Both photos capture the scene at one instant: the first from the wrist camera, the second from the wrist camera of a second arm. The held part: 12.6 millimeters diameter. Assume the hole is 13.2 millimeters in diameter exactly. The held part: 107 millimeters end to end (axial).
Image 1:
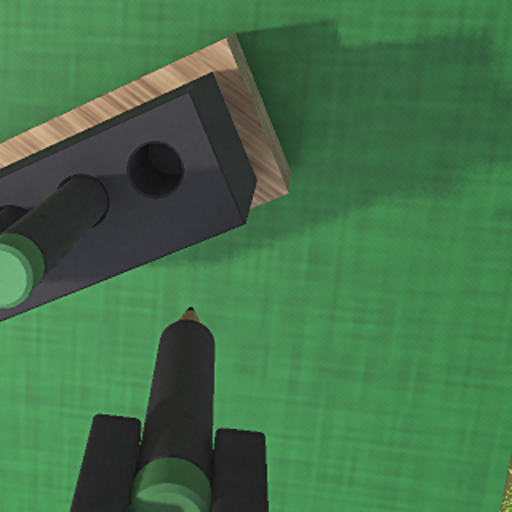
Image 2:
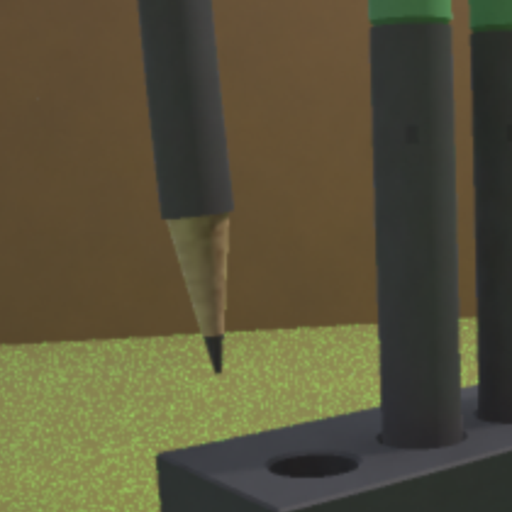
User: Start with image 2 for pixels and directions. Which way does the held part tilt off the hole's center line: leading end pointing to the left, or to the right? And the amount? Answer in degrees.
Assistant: Right, 4 deg

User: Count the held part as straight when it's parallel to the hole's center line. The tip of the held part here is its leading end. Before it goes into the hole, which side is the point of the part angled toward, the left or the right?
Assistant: It's angled toward the right.

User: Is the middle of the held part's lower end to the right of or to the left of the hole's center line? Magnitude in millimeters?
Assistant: Left, 14.2 mm

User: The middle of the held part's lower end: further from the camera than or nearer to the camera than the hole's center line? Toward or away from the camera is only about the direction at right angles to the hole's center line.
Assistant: Further

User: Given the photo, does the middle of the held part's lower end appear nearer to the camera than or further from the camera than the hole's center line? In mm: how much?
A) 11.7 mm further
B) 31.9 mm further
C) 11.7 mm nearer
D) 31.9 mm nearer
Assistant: B
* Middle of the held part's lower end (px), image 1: (190, 309)
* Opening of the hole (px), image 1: (155, 170)
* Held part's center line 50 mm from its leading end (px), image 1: (183, 382)
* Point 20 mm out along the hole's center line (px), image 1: (143, 184)
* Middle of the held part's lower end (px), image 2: (218, 373)
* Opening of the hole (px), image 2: (313, 463)
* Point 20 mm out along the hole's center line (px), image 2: (307, 328)
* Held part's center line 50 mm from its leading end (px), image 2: (182, 83)
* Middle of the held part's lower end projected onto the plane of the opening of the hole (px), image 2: (221, 415)
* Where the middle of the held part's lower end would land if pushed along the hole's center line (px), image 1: (193, 300)

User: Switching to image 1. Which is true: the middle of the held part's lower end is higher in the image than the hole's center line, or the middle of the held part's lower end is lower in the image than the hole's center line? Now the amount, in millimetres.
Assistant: Lower, 33.2 mm

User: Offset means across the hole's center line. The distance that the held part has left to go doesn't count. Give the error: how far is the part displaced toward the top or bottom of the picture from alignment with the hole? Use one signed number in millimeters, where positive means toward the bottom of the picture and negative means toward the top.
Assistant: +33.2 mm
